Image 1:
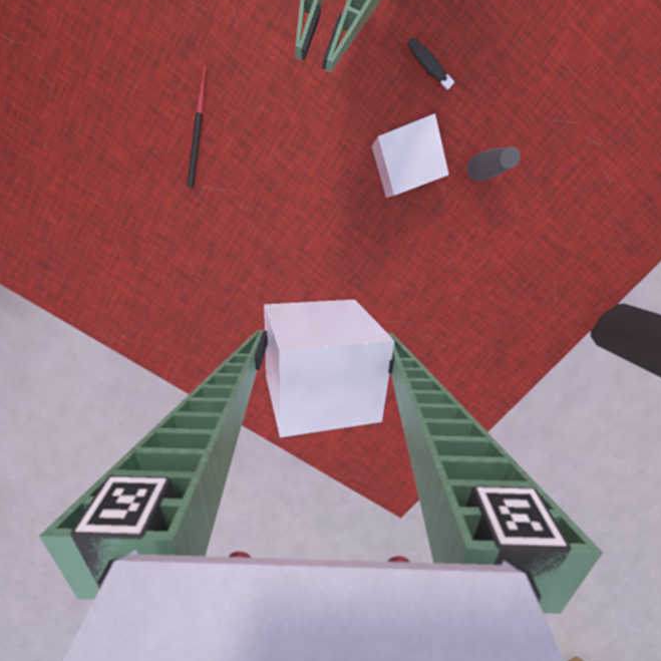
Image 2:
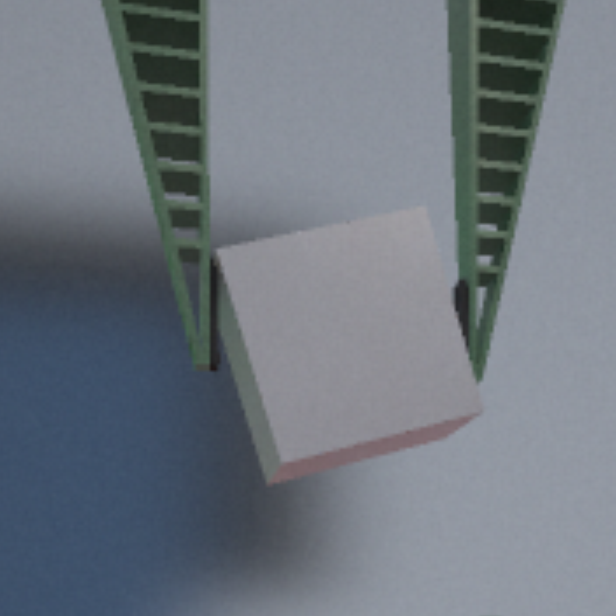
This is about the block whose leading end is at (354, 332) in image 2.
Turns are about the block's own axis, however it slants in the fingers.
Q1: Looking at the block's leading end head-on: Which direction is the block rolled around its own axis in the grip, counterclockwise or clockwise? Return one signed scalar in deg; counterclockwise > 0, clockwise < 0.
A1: +16

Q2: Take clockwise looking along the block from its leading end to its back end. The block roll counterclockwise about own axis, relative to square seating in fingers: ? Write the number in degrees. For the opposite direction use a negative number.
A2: +16

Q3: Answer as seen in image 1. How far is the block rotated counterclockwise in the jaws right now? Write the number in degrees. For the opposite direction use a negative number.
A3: +16
